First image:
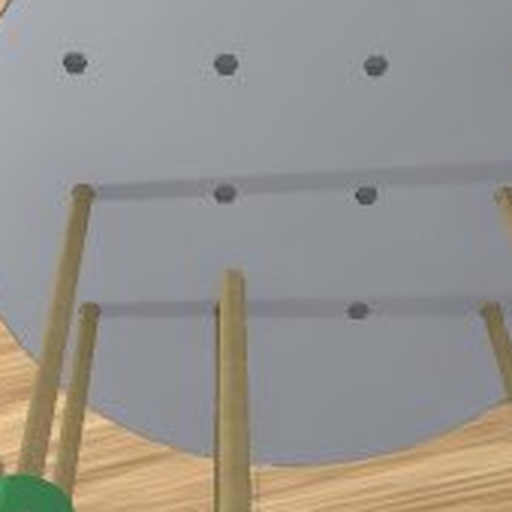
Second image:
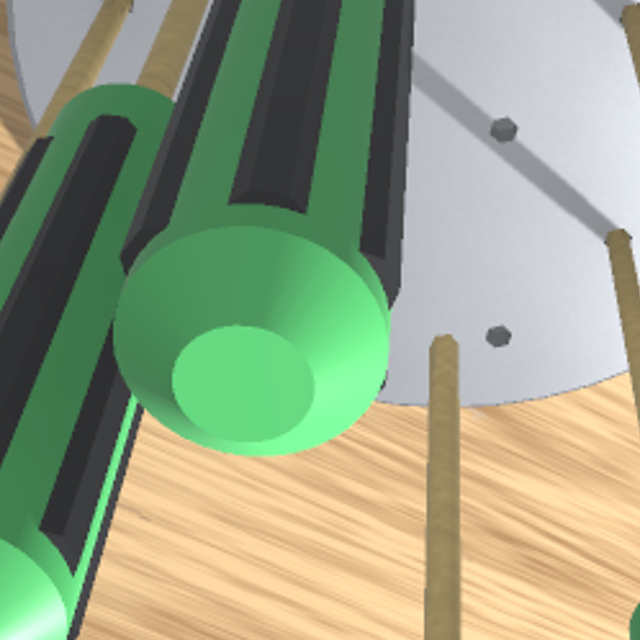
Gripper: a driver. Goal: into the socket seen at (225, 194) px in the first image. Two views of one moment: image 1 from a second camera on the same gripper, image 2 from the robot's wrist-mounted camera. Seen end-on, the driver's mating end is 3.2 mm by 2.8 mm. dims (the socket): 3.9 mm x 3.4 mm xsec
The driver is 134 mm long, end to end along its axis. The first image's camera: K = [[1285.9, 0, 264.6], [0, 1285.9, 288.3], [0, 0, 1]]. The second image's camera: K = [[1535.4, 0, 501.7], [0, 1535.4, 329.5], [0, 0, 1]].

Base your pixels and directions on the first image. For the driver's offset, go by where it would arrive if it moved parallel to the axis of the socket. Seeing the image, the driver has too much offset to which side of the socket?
The right

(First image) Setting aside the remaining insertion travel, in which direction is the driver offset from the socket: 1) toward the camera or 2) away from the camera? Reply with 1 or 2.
1

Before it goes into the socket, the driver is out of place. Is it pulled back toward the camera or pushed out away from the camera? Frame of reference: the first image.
Pulled back
